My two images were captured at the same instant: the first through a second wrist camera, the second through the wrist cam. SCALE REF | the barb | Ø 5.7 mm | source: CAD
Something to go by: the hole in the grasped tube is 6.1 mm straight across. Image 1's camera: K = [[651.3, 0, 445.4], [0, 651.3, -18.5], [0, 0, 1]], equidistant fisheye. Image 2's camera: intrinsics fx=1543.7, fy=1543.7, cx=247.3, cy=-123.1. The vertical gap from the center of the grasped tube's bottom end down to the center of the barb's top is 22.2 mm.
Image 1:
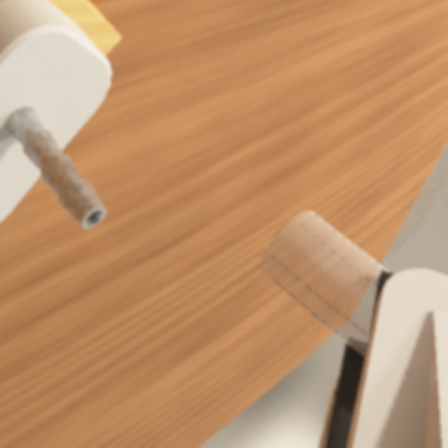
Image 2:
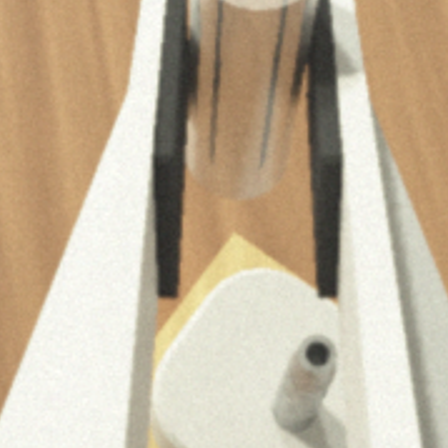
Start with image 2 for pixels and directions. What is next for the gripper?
Tilt the grasped tube's tail end 2° right, pivoting on its leading end. Shift the grasped tube 14.8 mm right and 10.5 mm to the near side. Then guide it straight on.

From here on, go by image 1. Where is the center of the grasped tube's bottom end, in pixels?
(286, 241)

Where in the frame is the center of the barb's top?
(94, 217)

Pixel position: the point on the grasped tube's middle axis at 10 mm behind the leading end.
(341, 286)

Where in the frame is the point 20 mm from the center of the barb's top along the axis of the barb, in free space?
(182, 318)

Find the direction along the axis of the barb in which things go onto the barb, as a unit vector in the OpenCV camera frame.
[-0.78, -0.52, 0.34]

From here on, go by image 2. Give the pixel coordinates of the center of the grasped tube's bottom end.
(237, 151)

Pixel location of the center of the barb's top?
(317, 353)

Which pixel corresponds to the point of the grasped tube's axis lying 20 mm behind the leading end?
(246, 65)

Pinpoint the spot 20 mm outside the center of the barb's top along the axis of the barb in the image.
(343, 294)

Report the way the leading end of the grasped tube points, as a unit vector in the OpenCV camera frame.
[-0.05, 0.56, 0.83]

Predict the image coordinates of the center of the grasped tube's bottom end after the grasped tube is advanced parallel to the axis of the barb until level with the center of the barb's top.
(221, 229)

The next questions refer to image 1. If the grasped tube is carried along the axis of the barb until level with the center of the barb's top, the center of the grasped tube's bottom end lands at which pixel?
(184, 142)
